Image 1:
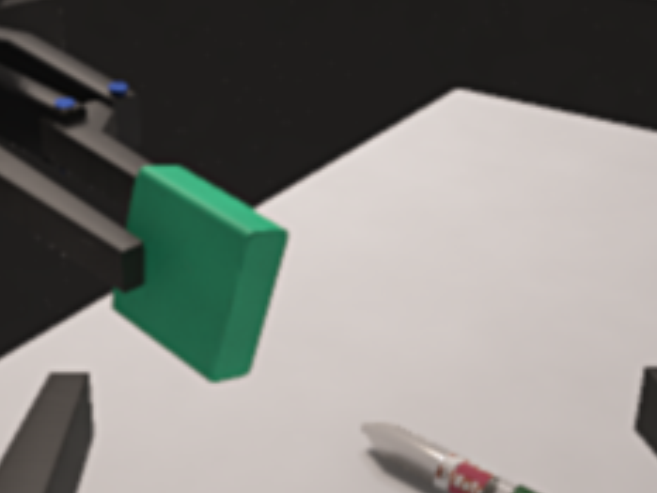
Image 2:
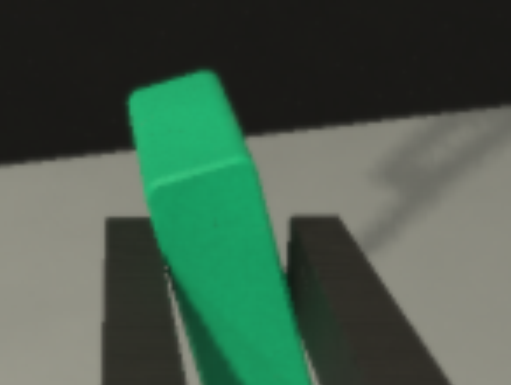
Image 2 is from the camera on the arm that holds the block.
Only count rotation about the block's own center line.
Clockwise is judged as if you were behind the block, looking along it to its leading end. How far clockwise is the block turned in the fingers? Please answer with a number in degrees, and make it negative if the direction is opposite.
-17
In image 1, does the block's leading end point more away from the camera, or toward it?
toward
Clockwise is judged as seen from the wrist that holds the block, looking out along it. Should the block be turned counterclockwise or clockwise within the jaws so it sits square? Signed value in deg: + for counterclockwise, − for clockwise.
-17
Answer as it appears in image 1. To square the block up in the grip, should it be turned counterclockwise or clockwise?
counterclockwise
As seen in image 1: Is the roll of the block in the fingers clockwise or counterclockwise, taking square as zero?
clockwise
